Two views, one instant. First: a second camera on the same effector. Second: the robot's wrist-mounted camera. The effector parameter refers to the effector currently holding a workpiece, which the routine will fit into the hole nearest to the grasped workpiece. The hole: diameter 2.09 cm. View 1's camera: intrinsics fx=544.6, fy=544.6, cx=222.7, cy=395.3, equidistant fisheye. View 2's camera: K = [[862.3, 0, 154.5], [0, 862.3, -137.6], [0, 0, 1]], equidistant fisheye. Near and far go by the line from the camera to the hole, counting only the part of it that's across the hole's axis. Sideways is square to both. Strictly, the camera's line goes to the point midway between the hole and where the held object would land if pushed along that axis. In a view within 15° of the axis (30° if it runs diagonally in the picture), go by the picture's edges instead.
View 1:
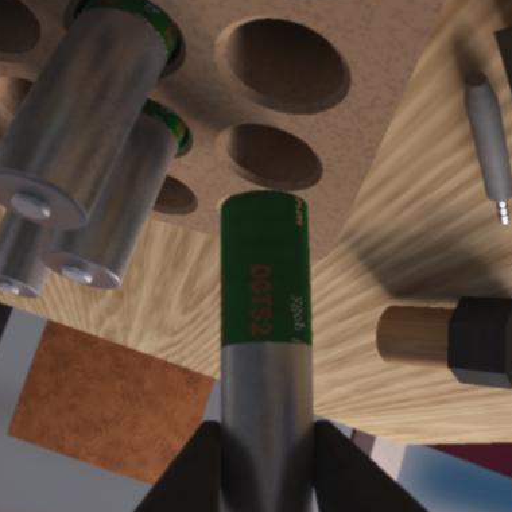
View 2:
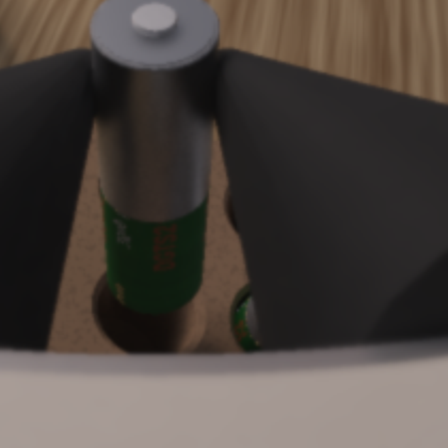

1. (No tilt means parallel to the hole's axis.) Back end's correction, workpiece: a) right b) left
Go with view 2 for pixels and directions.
a

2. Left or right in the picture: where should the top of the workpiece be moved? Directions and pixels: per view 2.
Right

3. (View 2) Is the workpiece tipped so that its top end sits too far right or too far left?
left

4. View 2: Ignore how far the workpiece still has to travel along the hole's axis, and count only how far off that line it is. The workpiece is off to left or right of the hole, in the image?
Left

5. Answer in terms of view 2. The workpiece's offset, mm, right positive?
-3.4 mm

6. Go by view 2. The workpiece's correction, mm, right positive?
3.4 mm

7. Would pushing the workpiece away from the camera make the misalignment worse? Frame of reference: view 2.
Yes

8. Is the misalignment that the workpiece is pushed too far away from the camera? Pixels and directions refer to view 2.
Yes
